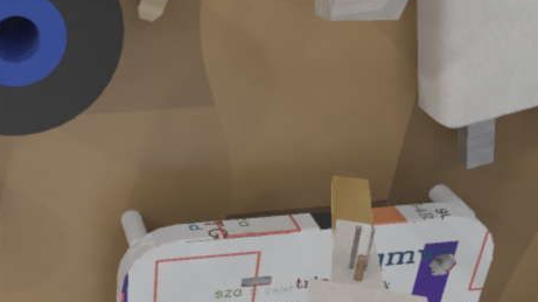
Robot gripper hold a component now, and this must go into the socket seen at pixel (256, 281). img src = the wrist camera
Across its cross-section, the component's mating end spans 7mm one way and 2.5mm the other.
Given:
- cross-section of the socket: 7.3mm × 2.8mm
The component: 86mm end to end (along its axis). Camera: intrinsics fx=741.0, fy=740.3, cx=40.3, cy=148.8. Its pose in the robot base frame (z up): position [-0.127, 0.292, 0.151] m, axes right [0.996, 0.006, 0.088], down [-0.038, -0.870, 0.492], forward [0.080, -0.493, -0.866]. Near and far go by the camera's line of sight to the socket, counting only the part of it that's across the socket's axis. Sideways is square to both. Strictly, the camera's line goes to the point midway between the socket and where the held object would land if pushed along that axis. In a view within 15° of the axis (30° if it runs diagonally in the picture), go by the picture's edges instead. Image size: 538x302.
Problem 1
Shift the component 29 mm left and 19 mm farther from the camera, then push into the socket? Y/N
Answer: No. Swing the component's tail end 19 deg right and 15 deg farther from the camera, pivoting on its tip. Then make that move, and slide it straight in.
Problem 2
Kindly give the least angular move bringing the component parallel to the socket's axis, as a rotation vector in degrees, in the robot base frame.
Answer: [0, 24, 0]
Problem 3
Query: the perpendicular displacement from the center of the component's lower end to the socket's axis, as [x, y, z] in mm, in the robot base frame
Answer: [-12.7, -31.9, 0.0]
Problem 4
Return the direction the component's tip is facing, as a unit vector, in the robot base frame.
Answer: [0.40, -0.01, -0.92]
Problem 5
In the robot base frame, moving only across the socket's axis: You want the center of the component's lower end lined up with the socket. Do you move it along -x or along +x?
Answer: -x
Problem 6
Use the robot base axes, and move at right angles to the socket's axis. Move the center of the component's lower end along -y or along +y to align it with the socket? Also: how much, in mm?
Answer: 32 mm -y
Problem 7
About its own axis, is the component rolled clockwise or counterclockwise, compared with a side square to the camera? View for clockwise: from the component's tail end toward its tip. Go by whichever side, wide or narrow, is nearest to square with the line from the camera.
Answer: Clockwise
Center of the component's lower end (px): (349, 182)
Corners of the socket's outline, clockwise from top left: (241, 278), (272, 275), (270, 284), (240, 287)
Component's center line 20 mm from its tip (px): (352, 235)
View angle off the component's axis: 30 deg
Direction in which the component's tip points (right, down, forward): [0.32, -0.46, 0.83]
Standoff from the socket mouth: 7 mm
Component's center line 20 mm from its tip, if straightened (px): (397, 239)
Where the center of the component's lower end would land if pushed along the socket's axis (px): (334, 164)
